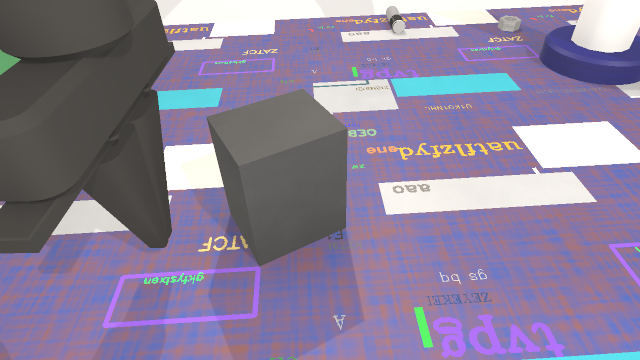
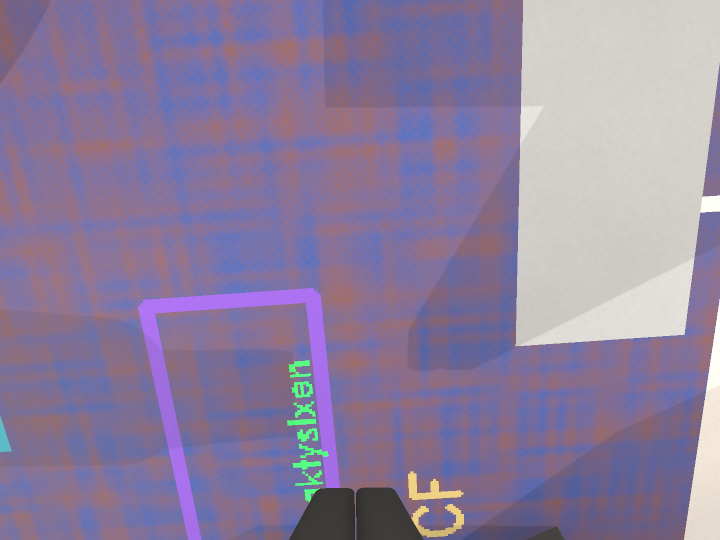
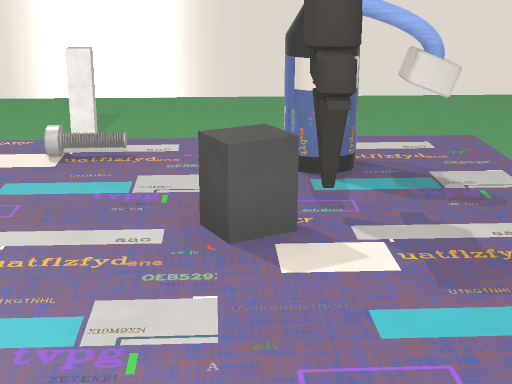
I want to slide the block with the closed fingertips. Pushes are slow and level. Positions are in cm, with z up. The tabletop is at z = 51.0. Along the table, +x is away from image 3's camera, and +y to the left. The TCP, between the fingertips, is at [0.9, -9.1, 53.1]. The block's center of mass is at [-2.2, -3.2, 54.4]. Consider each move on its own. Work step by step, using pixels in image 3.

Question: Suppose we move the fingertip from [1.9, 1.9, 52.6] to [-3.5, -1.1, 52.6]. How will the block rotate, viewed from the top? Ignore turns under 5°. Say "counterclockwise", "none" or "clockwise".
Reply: Center of mass: [247, 181]
Path: [180, 189] to [216, 212]
Looking along the push, its line passes 2.5 cm right of the center of mass.
Pushing on the right turns it counterclockwise.
Answer: counterclockwise

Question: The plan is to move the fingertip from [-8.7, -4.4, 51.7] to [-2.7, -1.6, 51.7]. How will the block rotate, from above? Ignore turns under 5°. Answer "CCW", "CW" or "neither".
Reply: Center of mass: [247, 181]
Path: [265, 250] to [224, 220]
Looking along the push, its line passes 1.7 cm left of the center of mass.
Pushing on the left turns it clockwise.
Answer: CW

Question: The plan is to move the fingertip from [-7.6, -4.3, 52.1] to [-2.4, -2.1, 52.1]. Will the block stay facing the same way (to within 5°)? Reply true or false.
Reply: Center of mass: [247, 181]
Path: [264, 240] to [232, 214]
Looking along the push, its line passes 1.1 cm left of the center of mass.
Pushing on the left turns it clockwise.
Answer: false

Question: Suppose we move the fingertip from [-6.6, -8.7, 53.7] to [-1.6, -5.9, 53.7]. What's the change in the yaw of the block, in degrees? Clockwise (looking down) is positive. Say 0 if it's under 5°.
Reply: Center of mass: [247, 181]
Path: [332, 210] to [286, 188]
Looking along the push, its line passes 2.7 cm right of the center of mass.
Pushing on the right turns it counterclockwise.
Answer: -36

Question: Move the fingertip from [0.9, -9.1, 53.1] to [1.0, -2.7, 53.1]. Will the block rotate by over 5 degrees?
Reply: Center of mass: [247, 181]
Path: [327, 186] to [242, 186]
Looking along the push, its line passes 3.2 cm right of the center of mass.
Pushing on the right turns it counterclockwise.
Answer: Yes.
